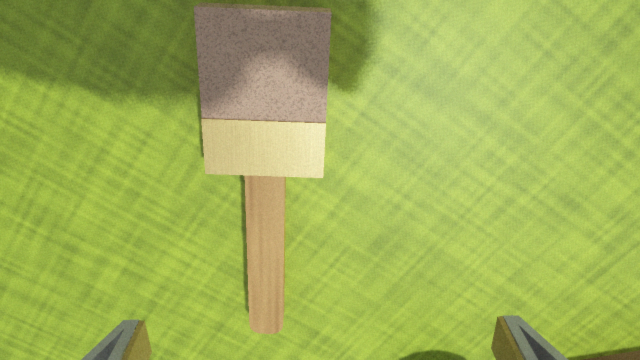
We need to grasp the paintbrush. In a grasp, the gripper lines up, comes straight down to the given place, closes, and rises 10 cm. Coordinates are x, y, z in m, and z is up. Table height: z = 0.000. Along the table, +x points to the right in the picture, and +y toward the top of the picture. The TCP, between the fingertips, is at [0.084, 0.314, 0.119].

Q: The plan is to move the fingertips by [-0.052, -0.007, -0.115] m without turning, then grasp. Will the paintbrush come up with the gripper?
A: No.

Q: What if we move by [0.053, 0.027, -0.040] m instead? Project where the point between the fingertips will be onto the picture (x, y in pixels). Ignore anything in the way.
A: [501, 163]

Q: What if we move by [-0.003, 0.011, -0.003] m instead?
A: [310, 288]

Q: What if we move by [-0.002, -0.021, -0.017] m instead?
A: [315, 345]

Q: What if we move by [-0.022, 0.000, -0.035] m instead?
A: [248, 251]

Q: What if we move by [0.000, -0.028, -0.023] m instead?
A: [320, 347]
